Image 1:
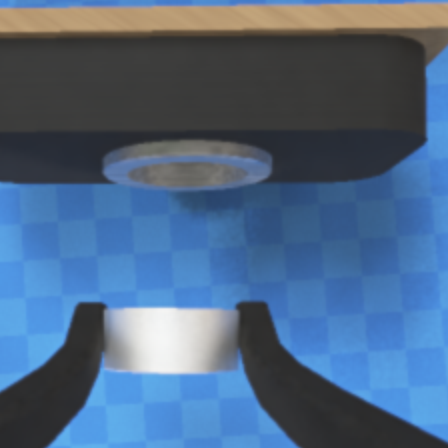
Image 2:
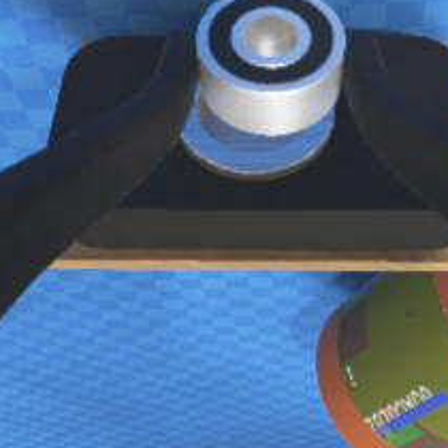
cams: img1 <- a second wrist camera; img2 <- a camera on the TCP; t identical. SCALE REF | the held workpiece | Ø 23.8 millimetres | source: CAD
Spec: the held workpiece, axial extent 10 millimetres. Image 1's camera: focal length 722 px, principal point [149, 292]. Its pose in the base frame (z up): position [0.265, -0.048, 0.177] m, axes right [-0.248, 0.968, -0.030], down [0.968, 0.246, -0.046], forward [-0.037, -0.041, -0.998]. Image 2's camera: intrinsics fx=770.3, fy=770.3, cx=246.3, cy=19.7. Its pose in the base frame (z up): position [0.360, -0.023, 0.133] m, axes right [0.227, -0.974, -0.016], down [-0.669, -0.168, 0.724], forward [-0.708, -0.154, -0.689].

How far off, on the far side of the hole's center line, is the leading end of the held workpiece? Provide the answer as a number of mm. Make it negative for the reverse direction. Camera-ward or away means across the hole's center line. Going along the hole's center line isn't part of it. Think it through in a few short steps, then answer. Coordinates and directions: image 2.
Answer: Image 2: leading end at [270, 77], hole at [254, 104]
Image 1: leading end at [171, 310], hole at [186, 175]
Let g be the gap along the axis, d the offset away from image 2's camera, and s the offset to the right in image 2
s ≈ 2.9 mm
In image 2 it looks 4.5 mm out along the axis: 0.61 g + 0.79 d - 0.01 s = 4.5
In image 1 it looks 23.5 mm out along the axis: 0.98 g + 0.21 d = 23.5
Solving: g = 27.3 mm, d = -15.3 mm
Final answer: -15.3
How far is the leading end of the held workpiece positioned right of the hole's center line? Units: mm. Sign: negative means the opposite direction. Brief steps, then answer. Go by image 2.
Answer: Leading end at [270, 77], hole at [254, 104]
Gap along the axis ≈ 27.2 mm
Pushed straight in, it lands at [269, 165]
Its miss has a component of 14.4 px right
Scale that way ≈ 4.97 px/mm
Offset = 14.4 / 4.97 = 2.9 mm
Final answer: 2.9
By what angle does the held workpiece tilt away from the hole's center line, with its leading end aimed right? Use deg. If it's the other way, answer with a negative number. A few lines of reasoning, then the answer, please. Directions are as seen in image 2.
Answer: Leading end at [270, 77]
10 mm back along its center line: [270, 37]
If it were straight, that would be at [270, 37]
The difference has a component of 0.5 px right
At about 6.26 px/mm, that's 0.5 / 6.26 = 0.1 mm
Its tail end leans asin(0.1 / 10) = 1° that way, so its leading end points left
Final answer: -1
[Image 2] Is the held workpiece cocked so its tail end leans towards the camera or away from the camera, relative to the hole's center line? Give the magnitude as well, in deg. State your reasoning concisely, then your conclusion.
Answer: Leading end at [270, 77]
10 mm back along its center line: [270, 37]
If it were straight, that would be at [270, 37]
The difference has a component of 0.1 px towards the camera
At about 4.63 px/mm, that's 0.1 / 4.63 = 0.0 mm
Its tail end leans asin(0.0 / 10) = 0° that way
Final answer: 0°
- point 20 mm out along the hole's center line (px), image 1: [186, 275]
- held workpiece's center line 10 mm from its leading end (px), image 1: [171, 367]
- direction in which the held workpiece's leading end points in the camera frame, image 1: [0.01, -1.00, 0.05]
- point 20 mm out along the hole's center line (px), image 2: [253, 39]
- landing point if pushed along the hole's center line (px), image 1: [171, 157]
